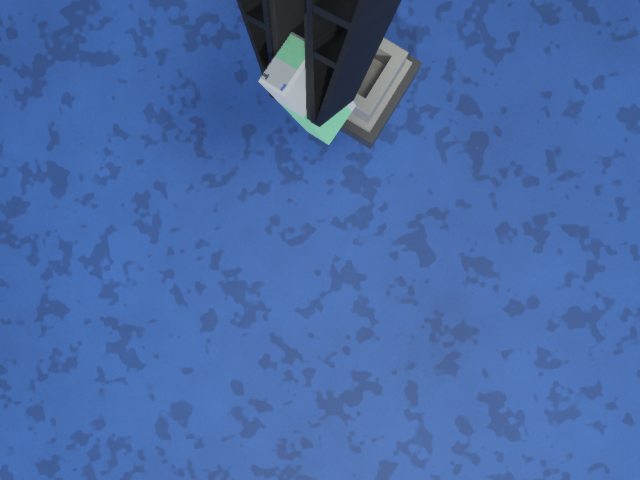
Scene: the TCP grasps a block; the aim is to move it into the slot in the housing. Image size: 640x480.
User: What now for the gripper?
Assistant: Tilt the block's tail end 16° right and 11° toward the camera, pivoting on its tip. Roll it 3° counterclockwise, as seen from its tail end. Move the block 11.2 mm right and 17.4 mm away from the camera. Then guide it straight in.

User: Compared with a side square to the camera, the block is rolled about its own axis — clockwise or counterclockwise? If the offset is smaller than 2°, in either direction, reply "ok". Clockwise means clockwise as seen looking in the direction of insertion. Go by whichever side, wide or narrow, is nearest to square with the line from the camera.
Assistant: counterclockwise
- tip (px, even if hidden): (331, 119)
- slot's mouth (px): (365, 69)
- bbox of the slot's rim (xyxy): [338, 39, 392, 98]
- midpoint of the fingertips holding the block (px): (311, 98)
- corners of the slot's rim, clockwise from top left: (364, 39), (392, 55), (365, 98), (338, 82)
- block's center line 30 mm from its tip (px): (298, 76)
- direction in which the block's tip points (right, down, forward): [0.33, 0.16, 0.93]
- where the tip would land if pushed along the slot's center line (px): (332, 121)
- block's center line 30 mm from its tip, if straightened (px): (327, 93)
